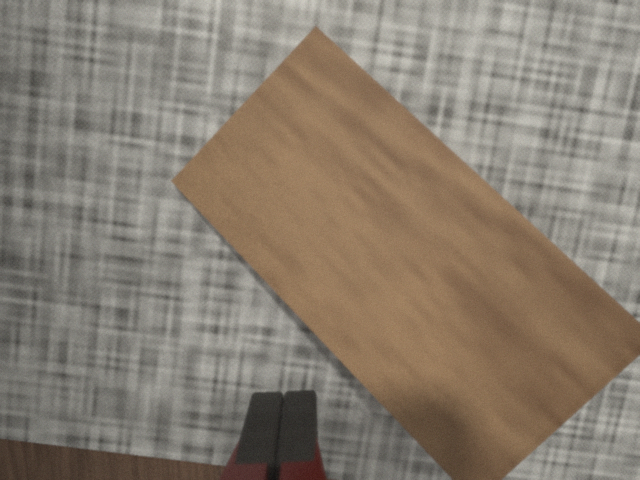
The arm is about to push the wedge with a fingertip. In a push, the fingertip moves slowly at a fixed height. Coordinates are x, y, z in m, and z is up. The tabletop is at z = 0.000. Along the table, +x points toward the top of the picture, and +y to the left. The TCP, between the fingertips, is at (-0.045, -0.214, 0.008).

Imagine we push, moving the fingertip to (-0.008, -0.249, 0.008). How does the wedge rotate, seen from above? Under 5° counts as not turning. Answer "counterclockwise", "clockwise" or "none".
none

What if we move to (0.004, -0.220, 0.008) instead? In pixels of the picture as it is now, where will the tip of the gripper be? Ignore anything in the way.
(305, 249)

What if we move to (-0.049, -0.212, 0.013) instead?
(277, 443)
